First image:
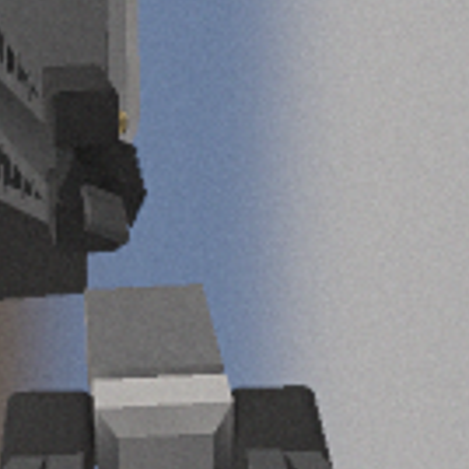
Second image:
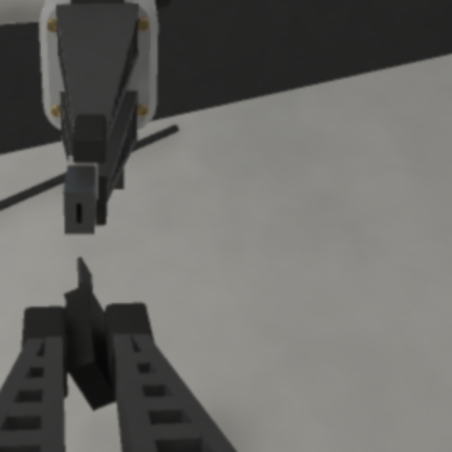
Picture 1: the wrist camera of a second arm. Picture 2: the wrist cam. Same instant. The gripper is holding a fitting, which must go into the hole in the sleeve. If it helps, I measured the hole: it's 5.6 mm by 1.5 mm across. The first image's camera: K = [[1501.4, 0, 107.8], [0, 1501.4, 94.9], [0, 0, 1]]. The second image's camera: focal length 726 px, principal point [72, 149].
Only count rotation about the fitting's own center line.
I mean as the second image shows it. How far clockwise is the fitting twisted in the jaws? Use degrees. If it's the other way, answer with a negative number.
-25
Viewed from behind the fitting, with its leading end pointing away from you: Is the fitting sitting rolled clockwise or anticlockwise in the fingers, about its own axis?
Anticlockwise
